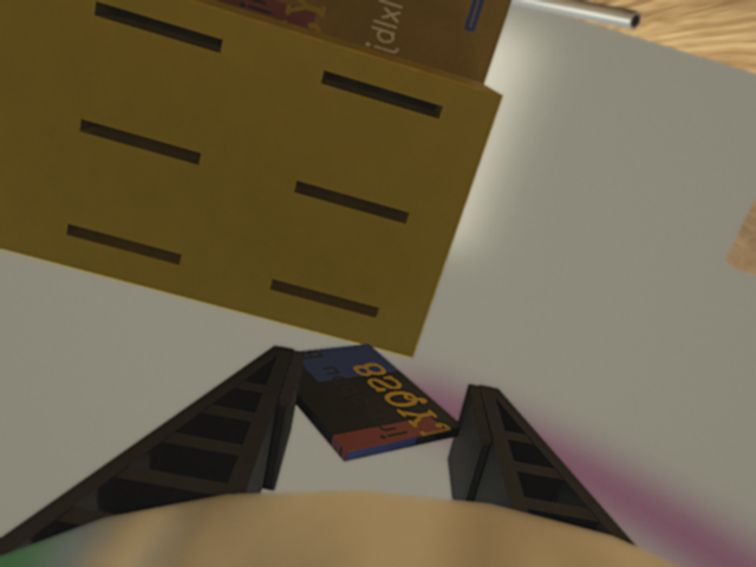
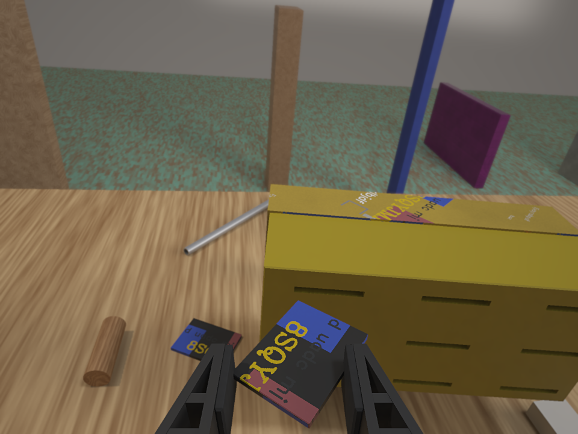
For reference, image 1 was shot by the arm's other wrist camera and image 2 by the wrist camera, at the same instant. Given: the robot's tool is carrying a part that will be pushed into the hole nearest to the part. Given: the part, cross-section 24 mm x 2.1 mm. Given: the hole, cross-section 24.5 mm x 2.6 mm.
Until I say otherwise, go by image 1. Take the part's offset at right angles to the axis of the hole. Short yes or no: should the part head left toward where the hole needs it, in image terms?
Yes
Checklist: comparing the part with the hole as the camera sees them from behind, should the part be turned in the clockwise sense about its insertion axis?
Yes
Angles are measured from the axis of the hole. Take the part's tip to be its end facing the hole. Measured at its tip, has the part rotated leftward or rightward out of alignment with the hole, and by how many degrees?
Leftward, 34°
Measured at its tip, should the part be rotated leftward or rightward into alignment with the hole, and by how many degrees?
Rightward, 34°
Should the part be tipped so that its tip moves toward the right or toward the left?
Its tip should move toward the right.
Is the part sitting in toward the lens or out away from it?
out
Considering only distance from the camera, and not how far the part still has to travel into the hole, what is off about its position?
It is too far from the camera
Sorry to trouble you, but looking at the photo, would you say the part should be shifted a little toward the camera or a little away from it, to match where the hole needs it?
toward
